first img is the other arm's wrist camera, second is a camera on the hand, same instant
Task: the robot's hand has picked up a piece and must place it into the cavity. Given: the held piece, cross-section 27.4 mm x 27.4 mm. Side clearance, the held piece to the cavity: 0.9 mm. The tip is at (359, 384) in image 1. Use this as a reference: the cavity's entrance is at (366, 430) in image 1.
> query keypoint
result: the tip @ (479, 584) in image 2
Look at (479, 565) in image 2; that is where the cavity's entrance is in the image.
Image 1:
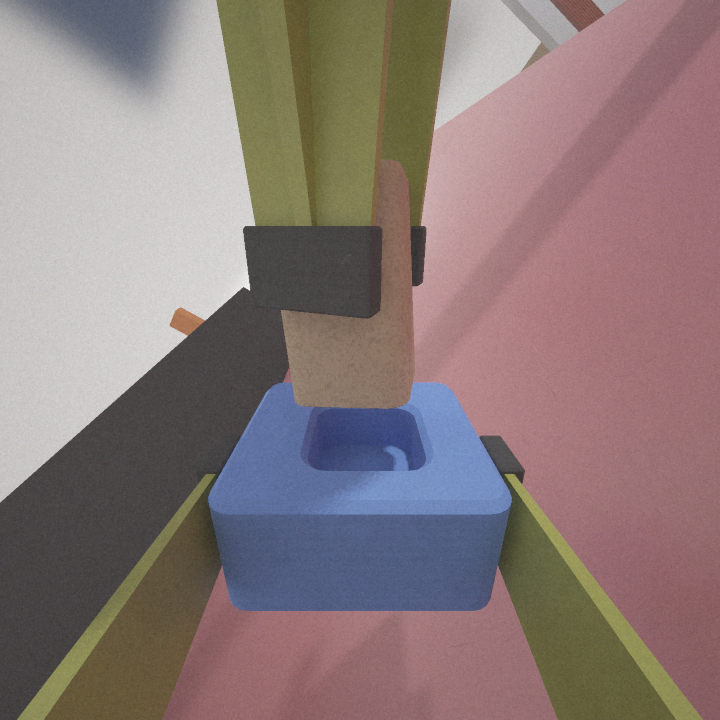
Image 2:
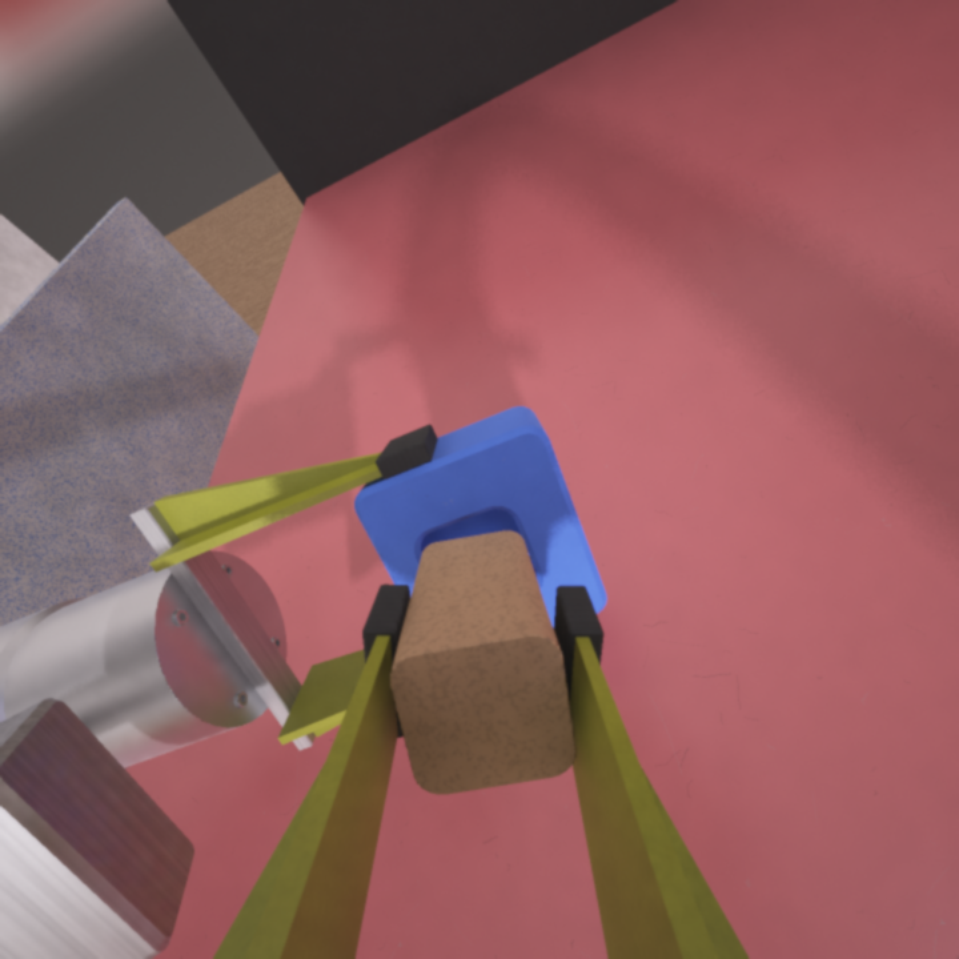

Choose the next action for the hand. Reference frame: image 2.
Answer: Swing the piece's back end 6° away from the camera, pivoting on its tip. Roll it 13° counterclockwise, as seen from its back end. Shift the piece 2.1 mm away from the camera. Then slide it straight in.
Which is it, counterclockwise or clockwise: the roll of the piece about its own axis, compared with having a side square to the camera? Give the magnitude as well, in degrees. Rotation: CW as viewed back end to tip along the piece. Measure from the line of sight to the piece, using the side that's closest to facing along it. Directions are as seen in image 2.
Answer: counterclockwise, 7°
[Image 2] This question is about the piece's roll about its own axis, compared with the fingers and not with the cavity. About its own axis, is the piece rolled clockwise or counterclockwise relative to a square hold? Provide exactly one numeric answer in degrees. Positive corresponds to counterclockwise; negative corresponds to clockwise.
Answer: 10
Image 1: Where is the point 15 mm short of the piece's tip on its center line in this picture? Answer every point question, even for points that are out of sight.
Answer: (354, 327)
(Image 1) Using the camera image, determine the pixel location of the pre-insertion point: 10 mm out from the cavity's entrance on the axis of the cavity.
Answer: (366, 397)
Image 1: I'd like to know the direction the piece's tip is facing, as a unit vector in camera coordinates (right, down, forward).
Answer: [0.08, 0.95, 0.31]
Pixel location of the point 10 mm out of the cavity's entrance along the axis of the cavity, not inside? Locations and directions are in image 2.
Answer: (479, 584)
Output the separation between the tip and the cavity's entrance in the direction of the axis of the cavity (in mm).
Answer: 13.3 mm
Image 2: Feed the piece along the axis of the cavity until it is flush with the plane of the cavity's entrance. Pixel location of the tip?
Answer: (479, 559)
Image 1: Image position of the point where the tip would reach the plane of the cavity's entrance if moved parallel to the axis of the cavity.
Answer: (359, 428)
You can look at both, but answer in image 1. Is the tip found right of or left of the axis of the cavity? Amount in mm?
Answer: left, 1.9 mm
